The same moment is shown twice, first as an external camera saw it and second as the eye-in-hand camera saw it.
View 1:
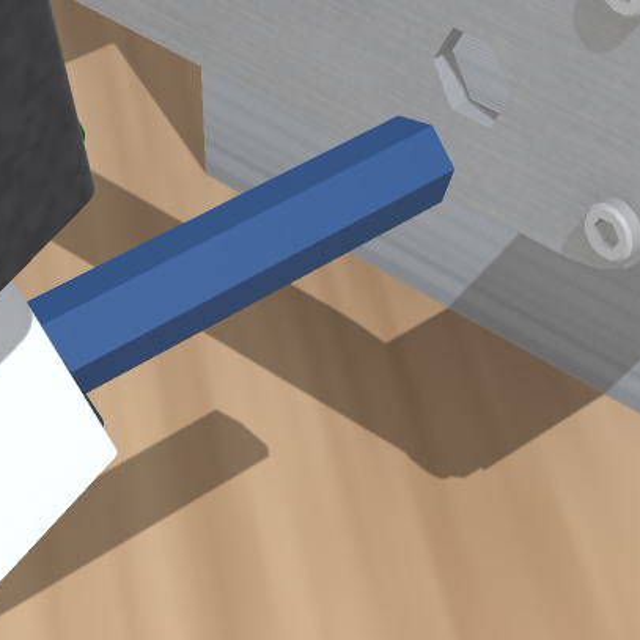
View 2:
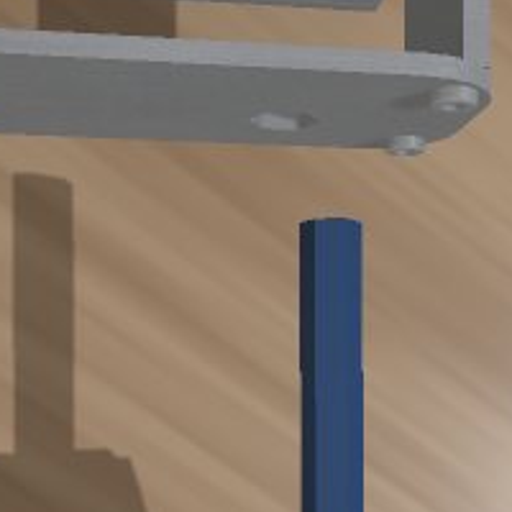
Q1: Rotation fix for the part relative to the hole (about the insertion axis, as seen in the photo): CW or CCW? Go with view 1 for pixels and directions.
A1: CW
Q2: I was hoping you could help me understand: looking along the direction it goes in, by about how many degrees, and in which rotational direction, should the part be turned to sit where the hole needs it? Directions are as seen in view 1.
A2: 10° clockwise
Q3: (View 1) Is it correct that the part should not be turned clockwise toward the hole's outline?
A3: No
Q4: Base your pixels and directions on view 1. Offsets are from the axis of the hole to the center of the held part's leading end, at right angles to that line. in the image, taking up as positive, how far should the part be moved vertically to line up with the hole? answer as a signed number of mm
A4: +4.0 mm
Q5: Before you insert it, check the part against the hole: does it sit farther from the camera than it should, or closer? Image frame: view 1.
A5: Closer
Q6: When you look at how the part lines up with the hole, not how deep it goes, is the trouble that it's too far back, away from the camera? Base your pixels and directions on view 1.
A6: No
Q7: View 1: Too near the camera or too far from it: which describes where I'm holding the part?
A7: Too near the camera.
